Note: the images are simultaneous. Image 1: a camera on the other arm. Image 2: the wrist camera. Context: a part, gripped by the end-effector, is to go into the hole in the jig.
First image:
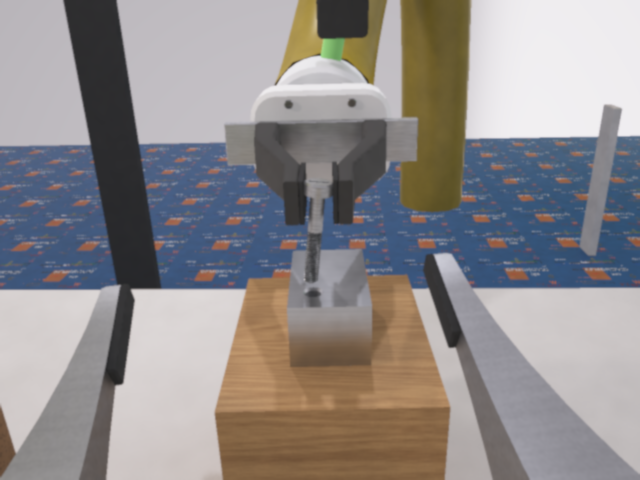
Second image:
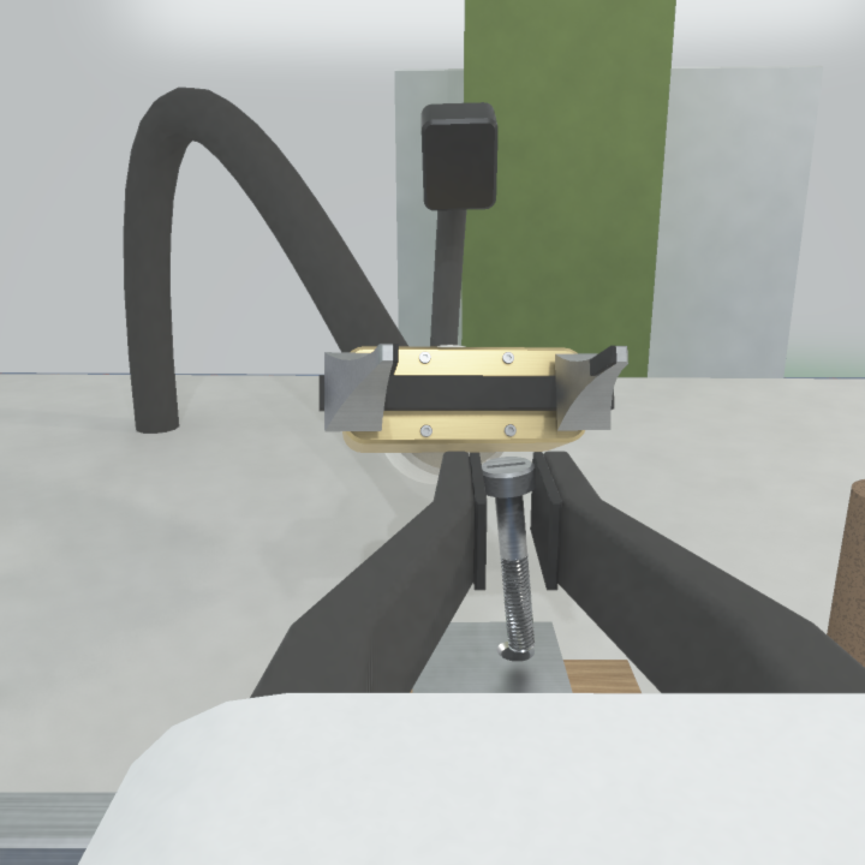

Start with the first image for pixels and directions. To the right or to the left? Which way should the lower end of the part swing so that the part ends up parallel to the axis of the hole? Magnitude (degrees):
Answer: 6 degrees right
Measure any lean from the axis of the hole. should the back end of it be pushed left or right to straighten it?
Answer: left
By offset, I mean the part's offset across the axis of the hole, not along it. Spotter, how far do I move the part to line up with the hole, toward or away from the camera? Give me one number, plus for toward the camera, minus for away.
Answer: +3.5 mm
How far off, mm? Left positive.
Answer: 0.7 mm
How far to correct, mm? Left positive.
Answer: -0.7 mm
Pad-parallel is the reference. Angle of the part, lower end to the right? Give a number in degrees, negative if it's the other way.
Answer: -6
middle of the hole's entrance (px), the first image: (313, 292)
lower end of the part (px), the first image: (310, 280)
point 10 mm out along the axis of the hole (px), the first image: (312, 269)
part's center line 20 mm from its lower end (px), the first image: (314, 235)
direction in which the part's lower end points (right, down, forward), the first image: [-0.08, 0.92, 0.38]
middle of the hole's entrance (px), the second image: (515, 650)
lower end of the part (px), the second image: (521, 645)
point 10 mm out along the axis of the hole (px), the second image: (517, 610)
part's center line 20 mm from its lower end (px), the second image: (514, 562)
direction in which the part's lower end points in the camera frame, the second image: [0.11, 0.95, 0.29]
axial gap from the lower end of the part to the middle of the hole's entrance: 3.5 mm
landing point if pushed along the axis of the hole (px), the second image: (521, 659)
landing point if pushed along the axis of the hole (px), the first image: (311, 288)
